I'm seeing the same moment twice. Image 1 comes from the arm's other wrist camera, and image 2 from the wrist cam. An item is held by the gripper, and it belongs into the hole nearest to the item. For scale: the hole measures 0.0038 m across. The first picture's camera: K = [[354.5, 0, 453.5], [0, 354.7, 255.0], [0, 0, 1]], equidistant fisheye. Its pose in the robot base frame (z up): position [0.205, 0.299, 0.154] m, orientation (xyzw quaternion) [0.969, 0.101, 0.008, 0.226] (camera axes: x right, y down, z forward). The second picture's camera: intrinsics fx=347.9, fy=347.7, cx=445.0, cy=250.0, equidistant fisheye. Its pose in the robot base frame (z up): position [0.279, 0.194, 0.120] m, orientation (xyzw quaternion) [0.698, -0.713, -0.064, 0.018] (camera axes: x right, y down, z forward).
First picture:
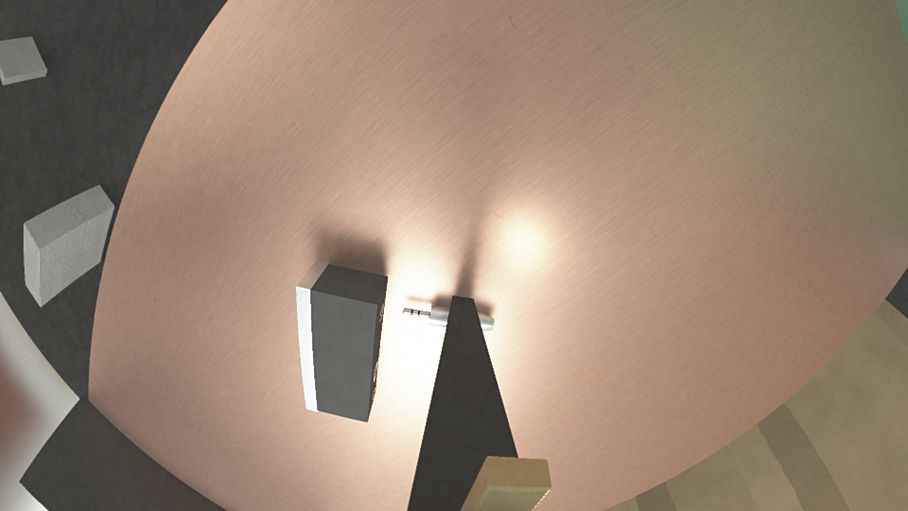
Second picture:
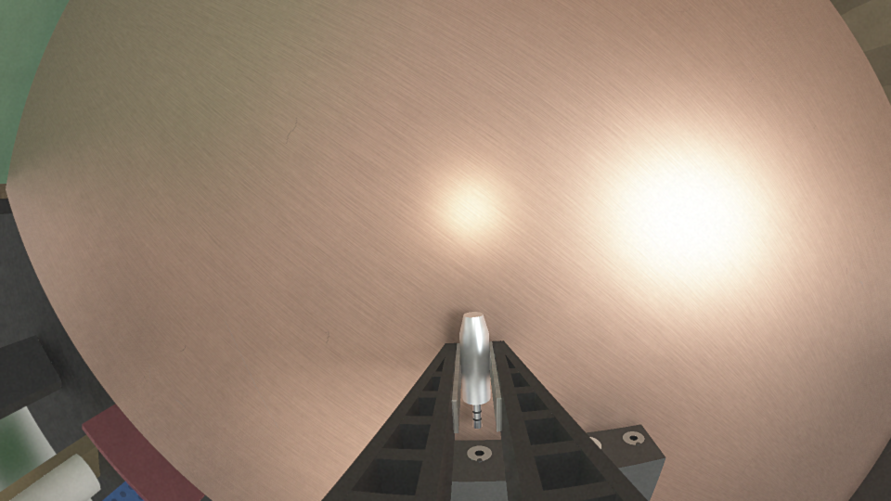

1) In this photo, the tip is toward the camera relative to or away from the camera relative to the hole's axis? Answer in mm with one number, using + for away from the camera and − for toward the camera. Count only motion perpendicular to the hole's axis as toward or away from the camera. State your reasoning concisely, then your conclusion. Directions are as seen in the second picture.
The second picture: tip at [477, 427], hole at [479, 453]
The first picture: tip at [403, 310], hole at [381, 312]
Let g be the gap along the axis, d the offset away from the second picture's camera, and s the offset to the right in the second picture
s ≈ -1.0 mm
In the second picture it looks 10.5 mm out along the axis: 0.77 g + 0.64 d = 10.5
In the first picture it looks 10.7 mm out along the axis: 0.99 g + 0.09 d + 0.06 s = 10.7
Solving: g = 10.5 mm, d = 3.7 mm
Final answer: 3.7

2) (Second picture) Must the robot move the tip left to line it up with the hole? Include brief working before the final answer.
Tip at [477, 427], hole at [479, 453]
Gap along the axis ≈ 10.4 mm
Pushed straight in, it lands at [477, 447]
Its miss has a component of 2.5 px left
Scale that way ≈ 2.51 px/mm
Offset = 2.5 / 2.51 = 1.0 mm
Final answer: no

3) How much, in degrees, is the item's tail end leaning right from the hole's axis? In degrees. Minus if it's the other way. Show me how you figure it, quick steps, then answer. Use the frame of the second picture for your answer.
Tip at [477, 427]
30 mm back along its center line: [475, 359]
If it were straight, that would be at [478, 359]
The difference has a component of 3.0 px left
At about 2.8 px/mm, that's 3.0 / 2.8 = 1.1 mm
Its tail end leans asin(1.1 / 30) = 2° that way, so its tip points right
Final answer: -2
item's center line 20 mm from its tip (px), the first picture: [441, 316]
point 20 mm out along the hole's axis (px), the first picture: [420, 320]
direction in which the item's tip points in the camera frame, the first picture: [-0.99, -0.16, -0.05]
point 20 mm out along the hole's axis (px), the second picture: [480, 413]
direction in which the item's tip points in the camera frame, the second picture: [0.06, 0.99, 0.11]
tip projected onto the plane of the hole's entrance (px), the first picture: [383, 306]

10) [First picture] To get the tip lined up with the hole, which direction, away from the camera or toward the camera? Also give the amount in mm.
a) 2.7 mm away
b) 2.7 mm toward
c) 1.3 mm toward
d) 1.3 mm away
b

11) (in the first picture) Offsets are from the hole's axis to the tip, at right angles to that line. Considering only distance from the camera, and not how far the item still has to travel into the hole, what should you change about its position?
Move it closer to the camera
